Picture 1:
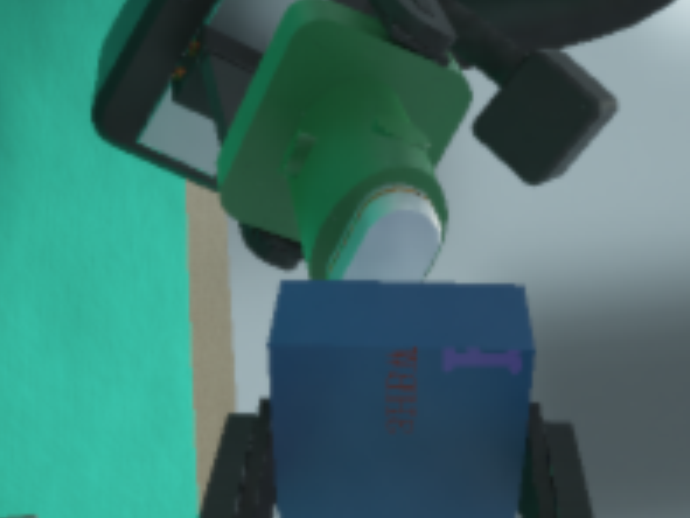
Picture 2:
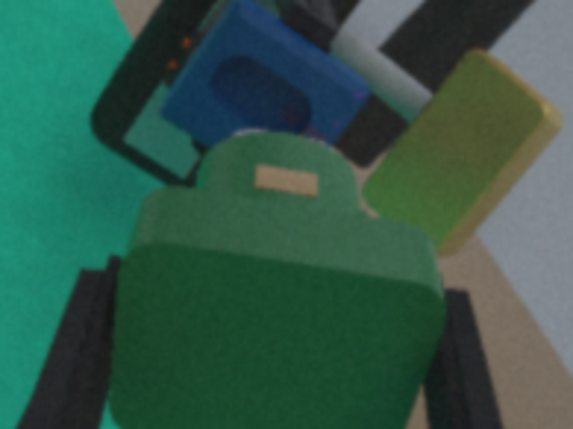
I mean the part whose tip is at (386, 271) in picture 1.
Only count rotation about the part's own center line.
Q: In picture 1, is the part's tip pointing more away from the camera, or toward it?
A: toward
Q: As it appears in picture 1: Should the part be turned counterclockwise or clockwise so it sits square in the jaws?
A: clockwise
